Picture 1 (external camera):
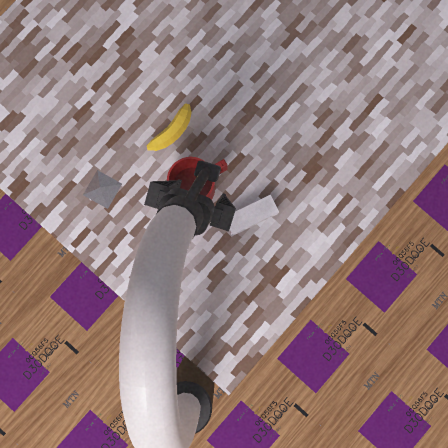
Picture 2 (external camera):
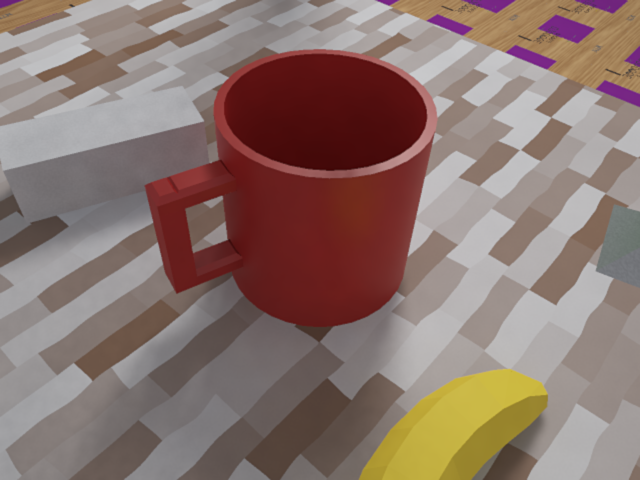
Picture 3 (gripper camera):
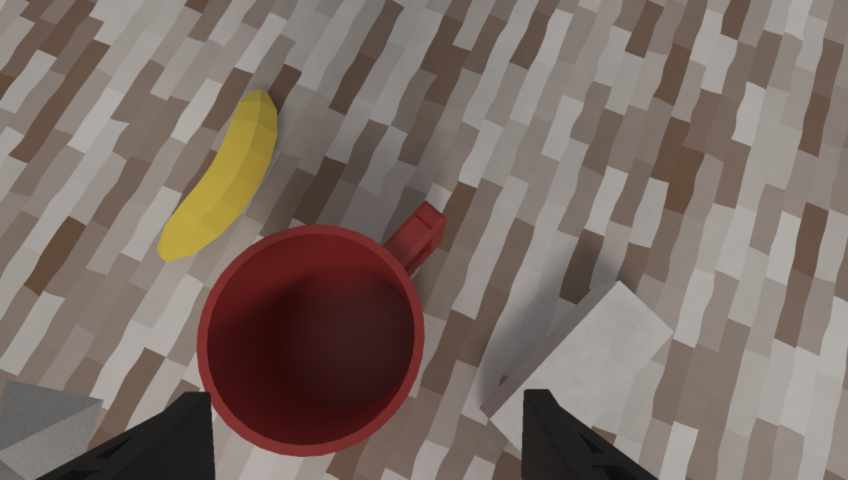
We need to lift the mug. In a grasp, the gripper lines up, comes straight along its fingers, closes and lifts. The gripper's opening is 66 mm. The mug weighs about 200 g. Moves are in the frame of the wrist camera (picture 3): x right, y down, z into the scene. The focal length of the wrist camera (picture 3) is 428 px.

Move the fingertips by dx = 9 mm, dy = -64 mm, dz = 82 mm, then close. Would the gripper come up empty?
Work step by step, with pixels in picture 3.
Open fingertips: [335, 186] and [497, 187]
Their height above the table: 68 mm
Way in: clear.
The fingers overlap it by 2 mm from their tips.
They meet a corner or a slope.
That's too steep for friction to hold.
Answer: Yes.

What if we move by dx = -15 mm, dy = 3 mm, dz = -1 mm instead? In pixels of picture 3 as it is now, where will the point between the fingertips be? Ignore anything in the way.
[296, 448]

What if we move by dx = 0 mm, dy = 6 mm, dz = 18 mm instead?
[378, 424]

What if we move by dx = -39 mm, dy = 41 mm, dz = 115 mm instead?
[318, 411]

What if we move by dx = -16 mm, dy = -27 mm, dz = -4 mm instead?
[287, 312]

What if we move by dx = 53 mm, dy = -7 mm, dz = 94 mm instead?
[518, 321]

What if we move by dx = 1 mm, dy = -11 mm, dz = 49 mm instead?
[391, 335]

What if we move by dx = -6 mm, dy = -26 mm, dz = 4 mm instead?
[346, 312]

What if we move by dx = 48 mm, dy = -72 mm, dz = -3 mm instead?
[596, 94]
